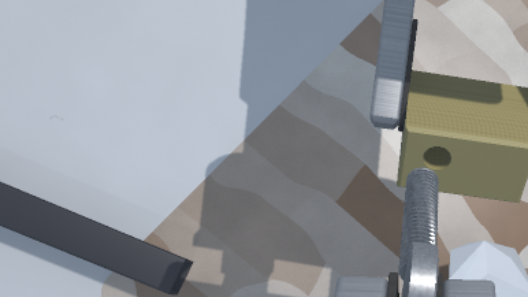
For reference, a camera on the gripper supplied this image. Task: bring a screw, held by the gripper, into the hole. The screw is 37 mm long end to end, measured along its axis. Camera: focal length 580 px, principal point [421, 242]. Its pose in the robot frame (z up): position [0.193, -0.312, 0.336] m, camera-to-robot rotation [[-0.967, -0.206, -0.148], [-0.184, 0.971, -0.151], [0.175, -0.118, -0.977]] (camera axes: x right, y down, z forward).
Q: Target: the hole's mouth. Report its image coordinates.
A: [437, 158]
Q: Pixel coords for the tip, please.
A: [422, 179]
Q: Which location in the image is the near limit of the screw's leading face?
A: [422, 166]
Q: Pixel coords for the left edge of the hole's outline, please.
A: [422, 157]
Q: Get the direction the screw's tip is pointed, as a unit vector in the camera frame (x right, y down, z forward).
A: [0.04, -0.69, 0.72]
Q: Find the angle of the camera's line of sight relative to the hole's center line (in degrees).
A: 35
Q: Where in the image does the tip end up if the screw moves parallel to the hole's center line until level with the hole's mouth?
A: [426, 102]
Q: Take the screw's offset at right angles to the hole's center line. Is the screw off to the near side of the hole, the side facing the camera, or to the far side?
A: near
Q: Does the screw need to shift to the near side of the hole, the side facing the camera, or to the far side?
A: far
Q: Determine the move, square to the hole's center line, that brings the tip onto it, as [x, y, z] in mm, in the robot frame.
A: [-6.1, 8.3, -10.6]
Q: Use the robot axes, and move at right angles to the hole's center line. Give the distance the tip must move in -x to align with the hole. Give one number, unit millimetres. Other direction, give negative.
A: 6
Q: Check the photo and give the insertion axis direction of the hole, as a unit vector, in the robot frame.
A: [0.00, -0.79, -0.62]
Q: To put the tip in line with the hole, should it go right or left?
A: right
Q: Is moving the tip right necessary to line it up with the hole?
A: yes
